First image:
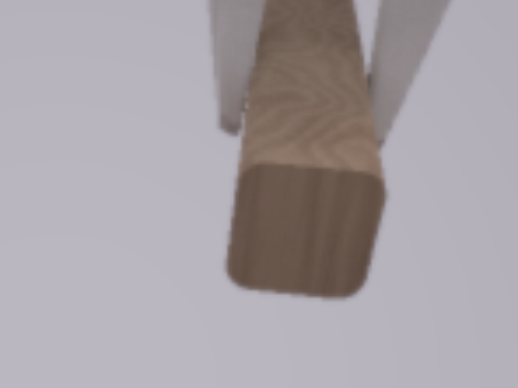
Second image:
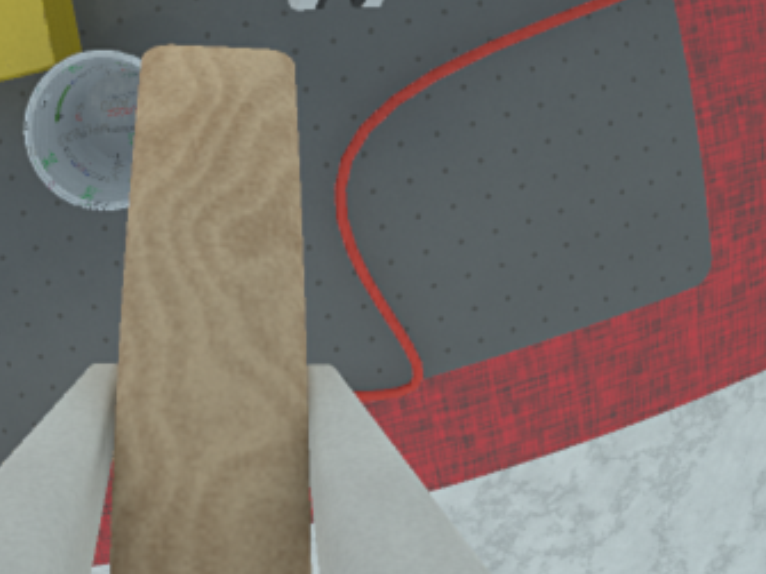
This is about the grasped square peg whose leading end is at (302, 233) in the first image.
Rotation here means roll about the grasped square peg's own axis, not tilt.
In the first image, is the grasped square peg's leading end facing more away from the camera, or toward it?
Toward
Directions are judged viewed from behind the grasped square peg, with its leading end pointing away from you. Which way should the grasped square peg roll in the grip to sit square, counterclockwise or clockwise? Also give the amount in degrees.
5° counterclockwise
